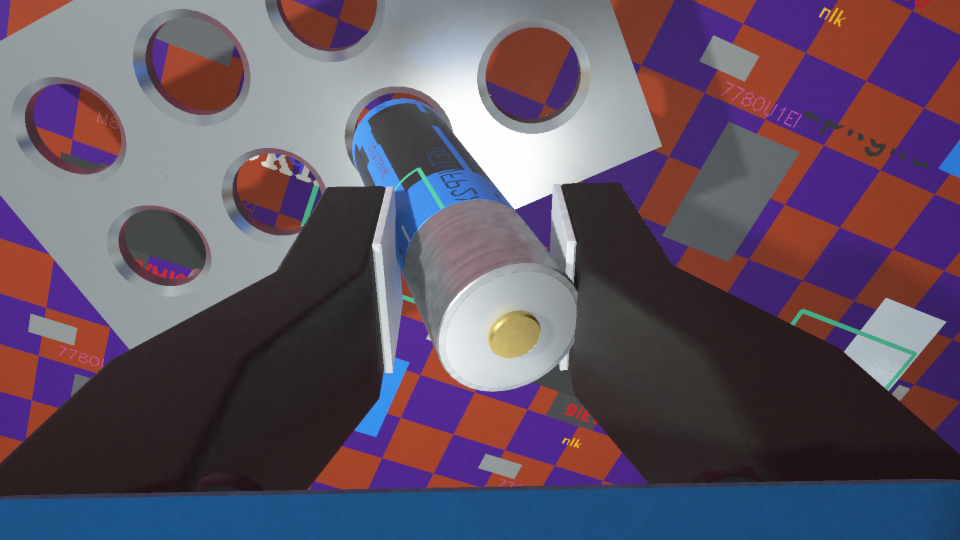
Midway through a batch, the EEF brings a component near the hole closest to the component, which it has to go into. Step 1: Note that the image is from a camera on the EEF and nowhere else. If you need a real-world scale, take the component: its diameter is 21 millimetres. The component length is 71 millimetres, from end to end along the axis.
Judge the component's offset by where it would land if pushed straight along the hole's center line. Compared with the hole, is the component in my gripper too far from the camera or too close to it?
It's too close to the camera.

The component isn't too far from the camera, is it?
No, it isn't.

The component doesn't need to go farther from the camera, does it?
Yes, it does.

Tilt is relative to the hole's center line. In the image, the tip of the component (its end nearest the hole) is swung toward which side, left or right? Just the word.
left
